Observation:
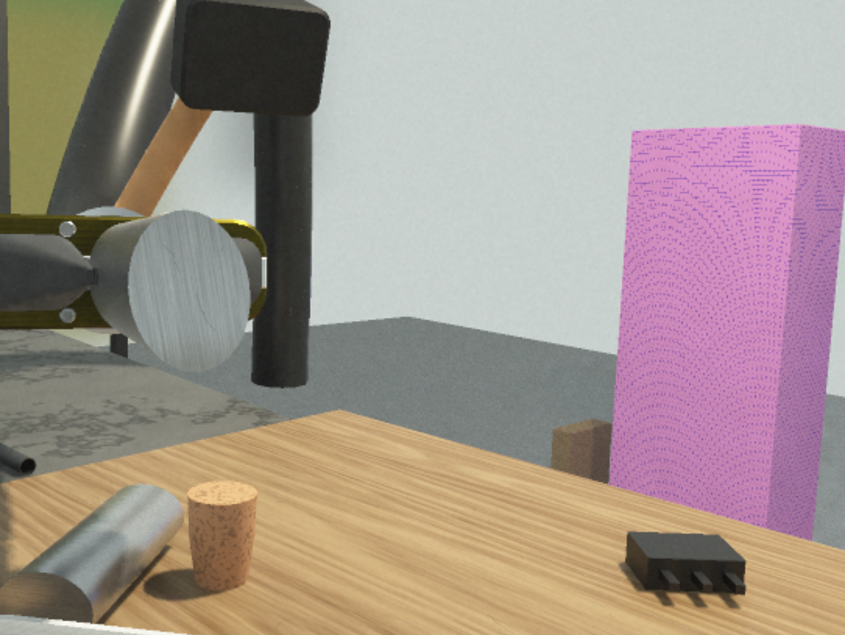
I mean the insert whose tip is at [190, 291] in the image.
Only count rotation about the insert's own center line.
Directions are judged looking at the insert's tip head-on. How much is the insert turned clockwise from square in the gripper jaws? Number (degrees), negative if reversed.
-10
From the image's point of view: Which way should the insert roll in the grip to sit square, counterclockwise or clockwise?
clockwise
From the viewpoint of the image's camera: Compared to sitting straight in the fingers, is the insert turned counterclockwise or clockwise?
counterclockwise
